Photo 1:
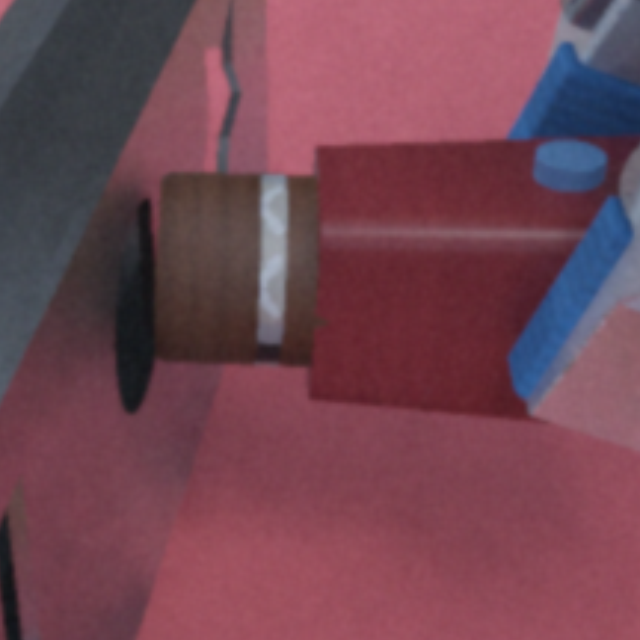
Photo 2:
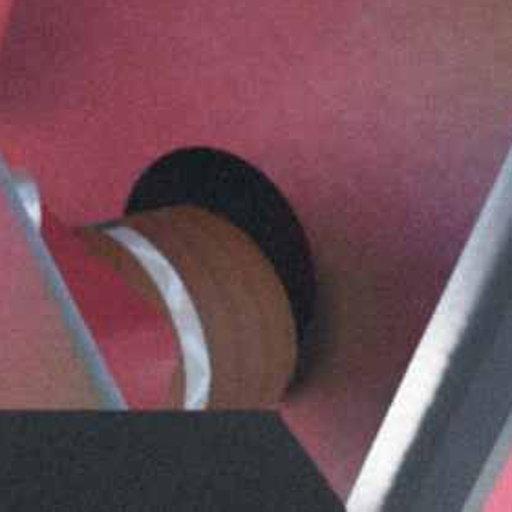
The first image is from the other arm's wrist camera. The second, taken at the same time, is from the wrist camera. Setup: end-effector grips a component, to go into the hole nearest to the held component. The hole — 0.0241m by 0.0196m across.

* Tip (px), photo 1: (158, 266)
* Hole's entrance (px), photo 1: (140, 306)
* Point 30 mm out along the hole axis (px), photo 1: (415, 328)
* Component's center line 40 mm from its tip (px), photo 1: (524, 278)
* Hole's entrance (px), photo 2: (207, 259)
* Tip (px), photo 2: (213, 305)
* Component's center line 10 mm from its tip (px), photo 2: (135, 325)
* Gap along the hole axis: 1.5 mm
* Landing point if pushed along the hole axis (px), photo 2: (223, 303)
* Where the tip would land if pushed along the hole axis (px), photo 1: (145, 265)
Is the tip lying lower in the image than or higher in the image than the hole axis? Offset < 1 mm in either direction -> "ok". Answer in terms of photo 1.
Higher
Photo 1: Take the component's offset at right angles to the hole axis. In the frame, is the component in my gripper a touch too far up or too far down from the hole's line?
up
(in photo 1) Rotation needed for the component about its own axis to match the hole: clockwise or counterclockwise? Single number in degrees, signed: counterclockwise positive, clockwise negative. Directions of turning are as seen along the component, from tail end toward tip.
2
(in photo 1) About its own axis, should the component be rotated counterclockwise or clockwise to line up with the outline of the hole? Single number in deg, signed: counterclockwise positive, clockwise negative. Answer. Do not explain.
2
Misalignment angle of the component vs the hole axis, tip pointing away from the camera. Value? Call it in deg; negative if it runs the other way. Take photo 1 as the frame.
-10
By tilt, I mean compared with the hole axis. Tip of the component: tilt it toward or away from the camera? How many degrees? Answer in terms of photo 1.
Away, 10°
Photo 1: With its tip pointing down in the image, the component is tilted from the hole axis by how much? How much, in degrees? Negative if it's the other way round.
3
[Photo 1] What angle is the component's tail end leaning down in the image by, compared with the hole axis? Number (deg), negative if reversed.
-3
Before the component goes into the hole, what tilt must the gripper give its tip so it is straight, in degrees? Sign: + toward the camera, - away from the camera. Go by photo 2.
-9°
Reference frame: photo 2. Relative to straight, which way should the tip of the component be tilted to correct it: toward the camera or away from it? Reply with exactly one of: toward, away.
away
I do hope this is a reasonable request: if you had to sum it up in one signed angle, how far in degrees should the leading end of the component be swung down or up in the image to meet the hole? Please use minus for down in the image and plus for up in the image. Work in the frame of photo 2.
-5°
